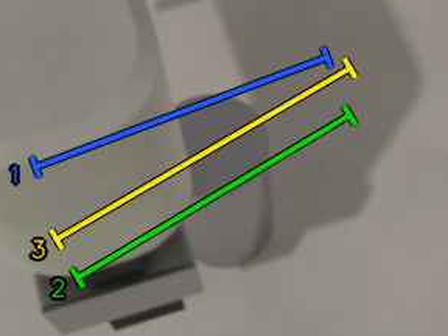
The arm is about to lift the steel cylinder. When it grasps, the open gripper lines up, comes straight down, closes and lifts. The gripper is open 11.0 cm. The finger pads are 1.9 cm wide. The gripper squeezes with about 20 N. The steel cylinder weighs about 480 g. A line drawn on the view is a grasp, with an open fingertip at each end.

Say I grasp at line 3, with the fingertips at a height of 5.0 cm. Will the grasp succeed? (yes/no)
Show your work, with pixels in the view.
Open fingertips: (56, 239) and (350, 68)
Way in: clear.
The fingers overlap it by 0.9 cm from their tips.
Width at the pads: 3.6 cm
Once gripped, the pads press on it head-on.
Weight: about 480 g
Center of mass: (218, 187), 0.3 cm horizontally from the middle of where it's gripped
The pads can hold that.
Answer: yes
